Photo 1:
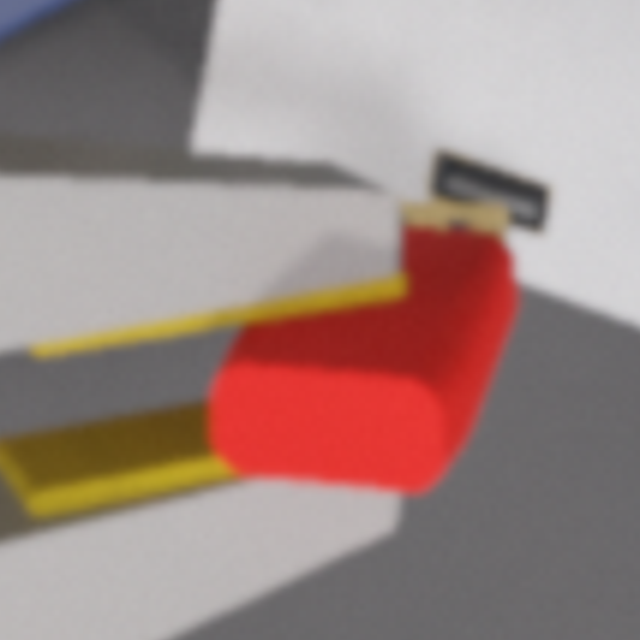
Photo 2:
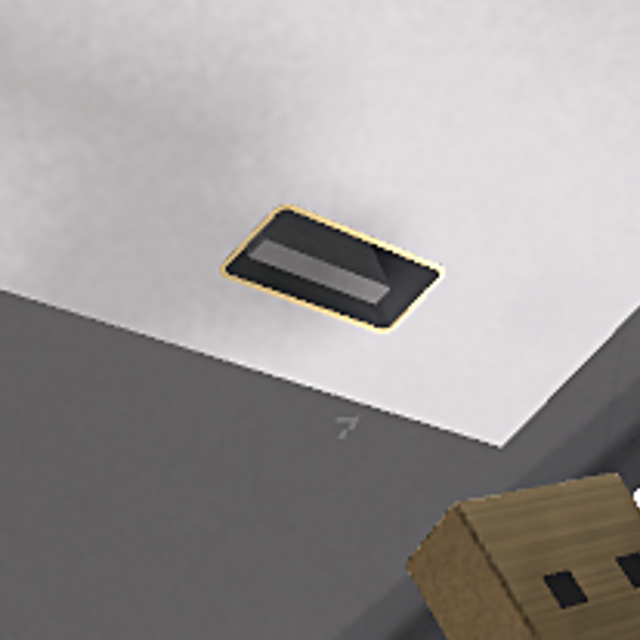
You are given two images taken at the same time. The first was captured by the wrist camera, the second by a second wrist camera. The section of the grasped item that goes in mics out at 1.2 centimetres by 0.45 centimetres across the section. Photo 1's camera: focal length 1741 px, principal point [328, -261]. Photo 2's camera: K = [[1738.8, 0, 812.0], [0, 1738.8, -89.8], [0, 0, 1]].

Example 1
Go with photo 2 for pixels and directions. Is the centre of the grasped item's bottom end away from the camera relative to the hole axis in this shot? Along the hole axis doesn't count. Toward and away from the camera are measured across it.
Yes

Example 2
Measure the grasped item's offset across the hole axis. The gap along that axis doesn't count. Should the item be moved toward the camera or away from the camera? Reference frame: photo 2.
toward the camera

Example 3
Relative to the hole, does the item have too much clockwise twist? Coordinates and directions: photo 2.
No.

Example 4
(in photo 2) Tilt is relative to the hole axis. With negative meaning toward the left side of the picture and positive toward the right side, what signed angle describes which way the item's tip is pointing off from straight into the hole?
-6.2°

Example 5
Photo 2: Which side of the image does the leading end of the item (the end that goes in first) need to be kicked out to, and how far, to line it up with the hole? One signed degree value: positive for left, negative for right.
-6.2°

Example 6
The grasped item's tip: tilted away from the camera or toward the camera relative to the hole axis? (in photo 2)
Toward

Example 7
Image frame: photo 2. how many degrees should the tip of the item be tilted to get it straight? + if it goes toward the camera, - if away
-11.3°
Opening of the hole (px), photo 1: [489, 190]
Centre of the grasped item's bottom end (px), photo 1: [440, 226]
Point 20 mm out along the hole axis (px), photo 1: [406, 243]
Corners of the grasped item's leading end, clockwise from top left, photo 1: [374, 197], [507, 205], [508, 255], [374, 246]
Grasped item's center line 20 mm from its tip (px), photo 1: [393, 308]
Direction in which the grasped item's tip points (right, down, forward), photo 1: [0.24, -0.05, 0.97]
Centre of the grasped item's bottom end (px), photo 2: [514, 514]
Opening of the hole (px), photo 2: [337, 271]
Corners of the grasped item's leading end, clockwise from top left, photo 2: [452, 499], [617, 468], [568, 527], [400, 564]
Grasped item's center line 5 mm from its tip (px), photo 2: [567, 598]
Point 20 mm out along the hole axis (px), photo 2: [464, 558]
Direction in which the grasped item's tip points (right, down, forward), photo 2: [-0.59, -0.63, 0.50]
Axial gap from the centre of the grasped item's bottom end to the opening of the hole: 19 mm
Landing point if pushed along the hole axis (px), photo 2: [391, 257]
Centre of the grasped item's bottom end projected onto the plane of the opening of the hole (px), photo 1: [514, 178]

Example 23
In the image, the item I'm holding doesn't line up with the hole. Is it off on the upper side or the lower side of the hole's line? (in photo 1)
upper
